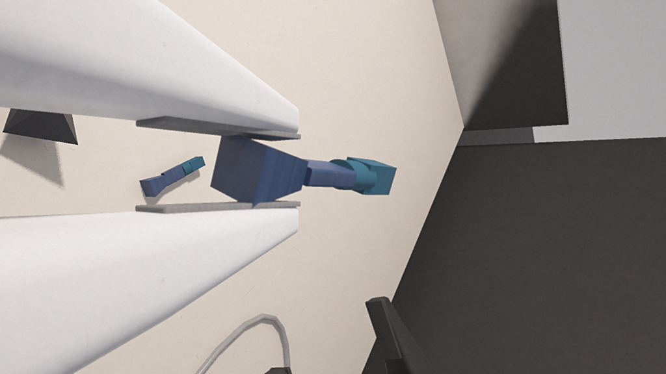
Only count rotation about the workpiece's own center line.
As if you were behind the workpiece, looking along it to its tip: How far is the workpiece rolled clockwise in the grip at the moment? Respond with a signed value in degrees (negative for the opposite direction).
18
